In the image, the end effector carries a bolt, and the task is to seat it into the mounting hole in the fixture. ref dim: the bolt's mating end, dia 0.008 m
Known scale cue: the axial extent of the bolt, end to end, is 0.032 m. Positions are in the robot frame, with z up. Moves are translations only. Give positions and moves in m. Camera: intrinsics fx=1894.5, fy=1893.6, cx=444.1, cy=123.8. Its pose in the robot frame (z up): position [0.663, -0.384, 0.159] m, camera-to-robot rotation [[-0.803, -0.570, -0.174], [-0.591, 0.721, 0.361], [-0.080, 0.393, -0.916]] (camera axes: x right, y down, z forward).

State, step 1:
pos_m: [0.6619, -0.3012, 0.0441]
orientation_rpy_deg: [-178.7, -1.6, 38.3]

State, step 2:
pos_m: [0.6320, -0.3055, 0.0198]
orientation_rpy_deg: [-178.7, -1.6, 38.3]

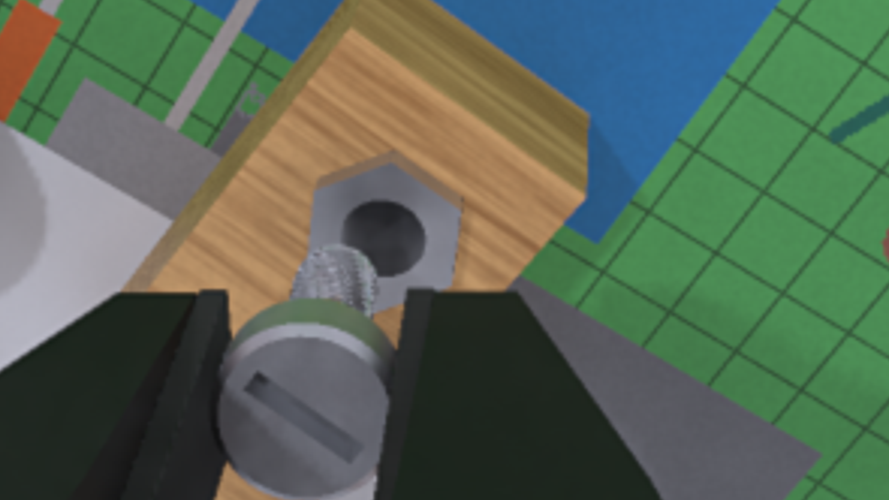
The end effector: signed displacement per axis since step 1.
[-0.0299, -0.0043, -0.0243]

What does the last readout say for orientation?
[-178.7, -1.6, 38.3]

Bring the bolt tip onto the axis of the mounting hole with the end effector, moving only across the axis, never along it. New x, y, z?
[0.6299, -0.3088, 0.0198]
